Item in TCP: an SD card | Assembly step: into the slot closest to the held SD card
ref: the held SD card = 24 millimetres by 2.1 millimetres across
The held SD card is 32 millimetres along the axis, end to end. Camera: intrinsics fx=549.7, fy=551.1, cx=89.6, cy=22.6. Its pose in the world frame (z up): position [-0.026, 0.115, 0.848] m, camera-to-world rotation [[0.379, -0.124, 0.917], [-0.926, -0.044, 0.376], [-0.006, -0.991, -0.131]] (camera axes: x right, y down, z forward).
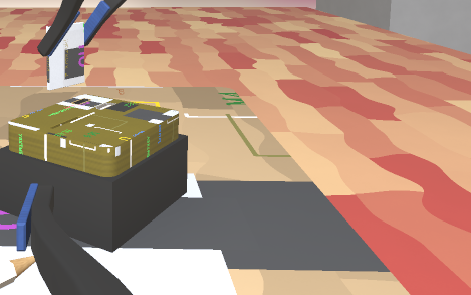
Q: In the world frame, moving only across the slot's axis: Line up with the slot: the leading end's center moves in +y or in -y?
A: +y

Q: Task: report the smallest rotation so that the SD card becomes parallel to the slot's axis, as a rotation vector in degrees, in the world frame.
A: [0, 0, 0]

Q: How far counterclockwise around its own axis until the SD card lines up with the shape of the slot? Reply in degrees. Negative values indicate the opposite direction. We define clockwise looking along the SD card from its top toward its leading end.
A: 11

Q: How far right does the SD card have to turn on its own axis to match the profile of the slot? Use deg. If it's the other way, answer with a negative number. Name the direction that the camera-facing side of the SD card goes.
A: 11

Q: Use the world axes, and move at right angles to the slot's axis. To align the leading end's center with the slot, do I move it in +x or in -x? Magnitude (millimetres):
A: +x, 3.2 mm

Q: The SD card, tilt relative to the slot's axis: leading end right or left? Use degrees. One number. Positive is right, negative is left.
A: 0

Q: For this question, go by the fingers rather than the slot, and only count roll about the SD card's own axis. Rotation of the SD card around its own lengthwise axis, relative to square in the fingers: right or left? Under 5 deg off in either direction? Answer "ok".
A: left

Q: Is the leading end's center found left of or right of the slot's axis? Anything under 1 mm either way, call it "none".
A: none

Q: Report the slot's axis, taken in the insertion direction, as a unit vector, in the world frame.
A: [0.00, 0.00, -1.00]

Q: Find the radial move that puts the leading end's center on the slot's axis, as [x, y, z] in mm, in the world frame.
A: [3.2, 2.0, 0.0]
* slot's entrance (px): (65, 121)
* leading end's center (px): (66, 85)
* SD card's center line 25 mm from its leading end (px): (65, 38)
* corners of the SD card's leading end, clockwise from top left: (47, 89), (81, 81), (84, 82), (49, 90)
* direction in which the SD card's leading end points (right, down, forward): [0.01, 0.99, 0.13]
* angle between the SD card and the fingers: 39 deg
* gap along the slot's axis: 20.5 mm
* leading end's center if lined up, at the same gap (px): (65, 84)
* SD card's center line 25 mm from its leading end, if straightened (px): (65, 38)
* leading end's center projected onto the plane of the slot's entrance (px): (66, 124)
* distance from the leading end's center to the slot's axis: 3.8 mm
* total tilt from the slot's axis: 0 deg
